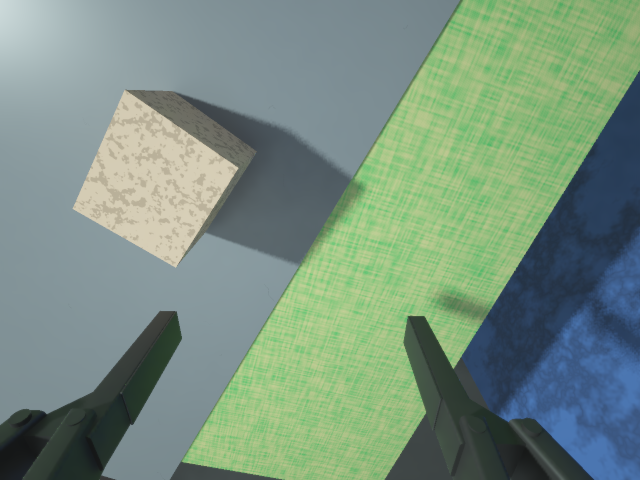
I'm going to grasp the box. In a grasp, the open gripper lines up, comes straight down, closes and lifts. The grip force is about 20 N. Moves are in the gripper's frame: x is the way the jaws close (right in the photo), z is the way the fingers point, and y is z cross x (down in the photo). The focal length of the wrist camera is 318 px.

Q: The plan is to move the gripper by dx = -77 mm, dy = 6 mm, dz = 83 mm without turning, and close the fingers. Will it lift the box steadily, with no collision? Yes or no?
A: No
